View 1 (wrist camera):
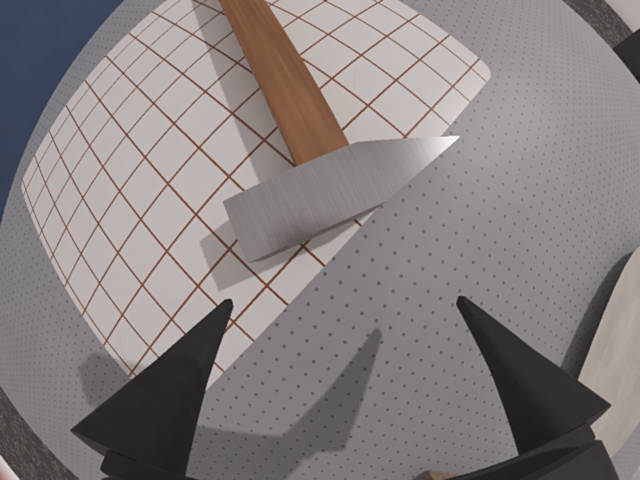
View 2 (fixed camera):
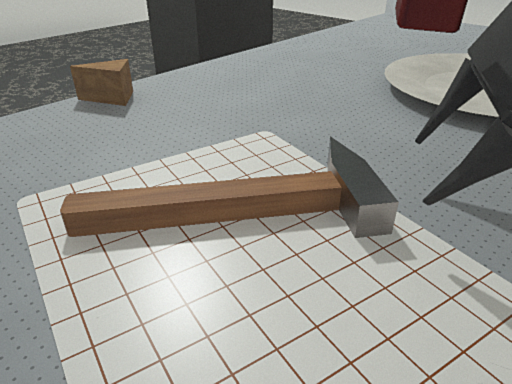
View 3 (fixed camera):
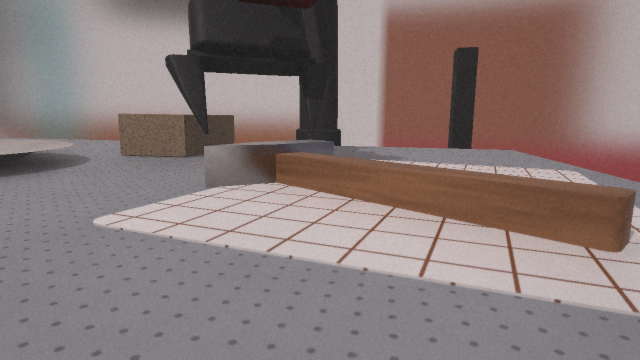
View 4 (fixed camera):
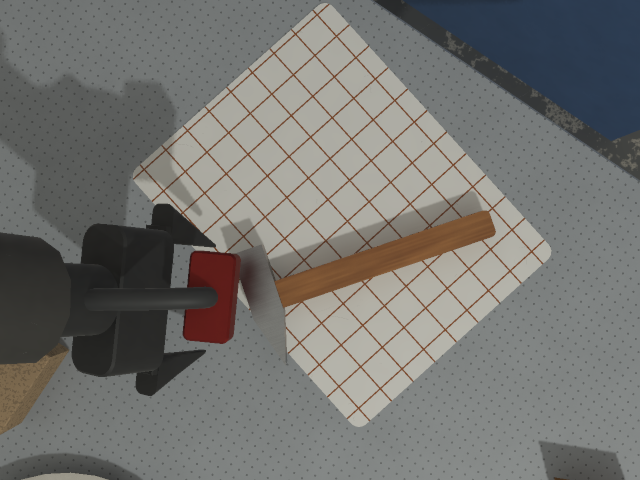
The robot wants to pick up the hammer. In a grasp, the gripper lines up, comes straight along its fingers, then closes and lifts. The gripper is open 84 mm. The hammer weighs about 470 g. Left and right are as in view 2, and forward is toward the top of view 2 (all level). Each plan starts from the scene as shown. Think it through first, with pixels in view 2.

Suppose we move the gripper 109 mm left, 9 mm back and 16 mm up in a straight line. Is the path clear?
Path of the gripper's tip: (420, 169) to (263, 155)
Height above the table: 31 mm to 47 mm
Nothing is in the way.
Answer: Yes.

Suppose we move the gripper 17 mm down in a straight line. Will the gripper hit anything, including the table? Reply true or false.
Path of the gripper's tip: (420, 169) to (415, 189)
Height above the table: 31 mm to 14 mm
Nothing is in the way.
Answer: false
